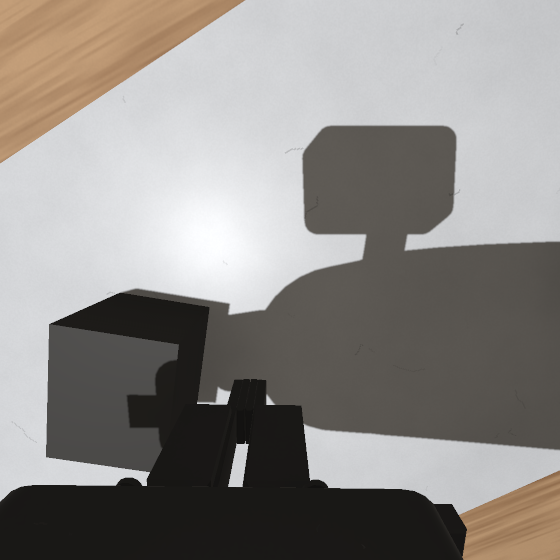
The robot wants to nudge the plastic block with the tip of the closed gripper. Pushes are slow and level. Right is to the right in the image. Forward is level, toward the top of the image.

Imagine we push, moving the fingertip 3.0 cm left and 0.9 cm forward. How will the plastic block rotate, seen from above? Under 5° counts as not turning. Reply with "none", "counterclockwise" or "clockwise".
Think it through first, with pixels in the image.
The push goes from (250, 394) to (166, 370).
In the image, it goes mostly left.
The center of mass is at (139, 371). Projected to the push's height, it's at (127, 383).
The push's line passes above the center of mass.
Pushing left, above the center of mass, turns it counterclockwise.
Answer: counterclockwise
